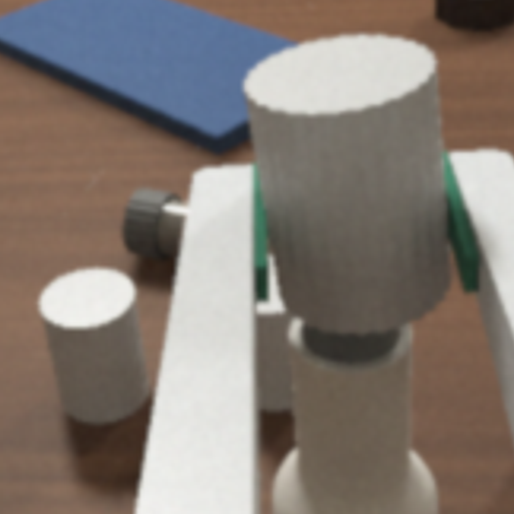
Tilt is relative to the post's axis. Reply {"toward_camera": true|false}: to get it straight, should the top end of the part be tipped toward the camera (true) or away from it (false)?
{"toward_camera": true}
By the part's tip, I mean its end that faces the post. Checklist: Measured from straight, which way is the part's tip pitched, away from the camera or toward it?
The tip is pitched 3° toward the camera.
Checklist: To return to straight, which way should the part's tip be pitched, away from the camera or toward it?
The tip should be pitched 3° away from the camera.
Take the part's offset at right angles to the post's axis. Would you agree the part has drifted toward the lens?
No
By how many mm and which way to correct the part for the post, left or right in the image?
2 mm left
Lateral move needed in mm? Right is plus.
-2 mm
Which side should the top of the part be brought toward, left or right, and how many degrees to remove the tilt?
Right, 5°
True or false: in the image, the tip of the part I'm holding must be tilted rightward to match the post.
False
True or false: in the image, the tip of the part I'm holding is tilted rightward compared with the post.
True
